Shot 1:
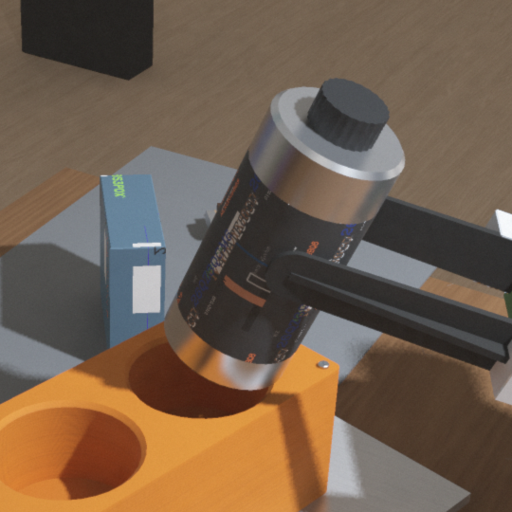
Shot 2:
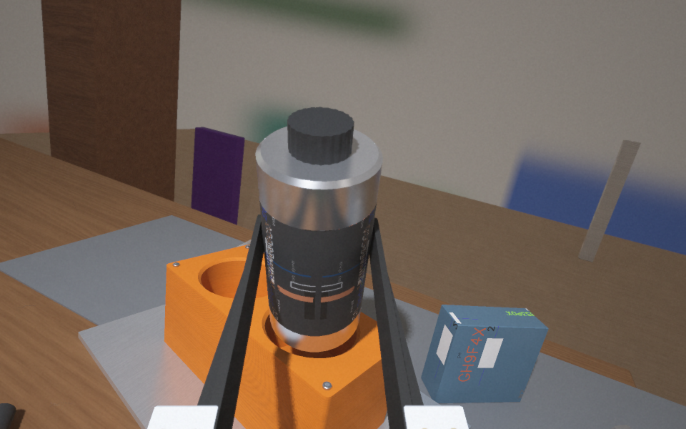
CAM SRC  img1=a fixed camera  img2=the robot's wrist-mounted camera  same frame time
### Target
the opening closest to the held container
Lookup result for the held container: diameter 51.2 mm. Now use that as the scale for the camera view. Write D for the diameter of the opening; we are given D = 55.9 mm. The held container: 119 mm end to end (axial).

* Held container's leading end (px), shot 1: (223, 345)
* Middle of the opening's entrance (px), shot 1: (199, 373)
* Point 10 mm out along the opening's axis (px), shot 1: (200, 352)
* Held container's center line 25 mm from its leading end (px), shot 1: (248, 299)
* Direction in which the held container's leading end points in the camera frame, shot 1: [-0.36, 0.71, 0.60]
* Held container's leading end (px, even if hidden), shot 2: (315, 313)
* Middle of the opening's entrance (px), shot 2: (311, 324)
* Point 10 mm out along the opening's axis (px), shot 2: (314, 310)
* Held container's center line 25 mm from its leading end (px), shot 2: (316, 284)
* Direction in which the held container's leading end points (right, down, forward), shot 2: [-0.06, 0.78, 0.62]
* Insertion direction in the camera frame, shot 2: [-0.17, 0.94, 0.30]
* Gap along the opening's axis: 13.7 mm
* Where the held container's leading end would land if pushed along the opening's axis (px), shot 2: (311, 333)
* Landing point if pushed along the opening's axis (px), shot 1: (222, 374)
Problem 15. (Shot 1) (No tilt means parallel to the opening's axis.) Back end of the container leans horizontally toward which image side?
Right
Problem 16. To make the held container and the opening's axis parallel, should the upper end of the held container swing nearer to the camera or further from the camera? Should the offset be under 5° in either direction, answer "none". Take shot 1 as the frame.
Further
